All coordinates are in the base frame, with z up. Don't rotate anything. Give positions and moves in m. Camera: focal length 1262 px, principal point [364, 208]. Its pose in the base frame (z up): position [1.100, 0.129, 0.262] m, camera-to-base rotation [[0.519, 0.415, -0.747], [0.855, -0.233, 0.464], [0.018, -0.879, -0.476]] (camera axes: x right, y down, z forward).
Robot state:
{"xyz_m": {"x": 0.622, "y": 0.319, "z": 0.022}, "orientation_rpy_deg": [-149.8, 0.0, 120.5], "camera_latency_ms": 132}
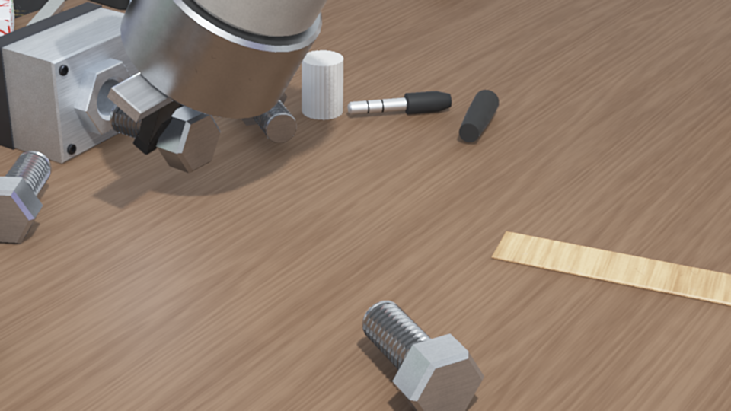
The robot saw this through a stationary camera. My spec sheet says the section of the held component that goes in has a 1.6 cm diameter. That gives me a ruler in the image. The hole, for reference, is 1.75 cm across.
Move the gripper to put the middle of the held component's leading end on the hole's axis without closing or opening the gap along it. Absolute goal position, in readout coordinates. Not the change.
{"x": 0.617, "y": 0.329, "z": 0.022}
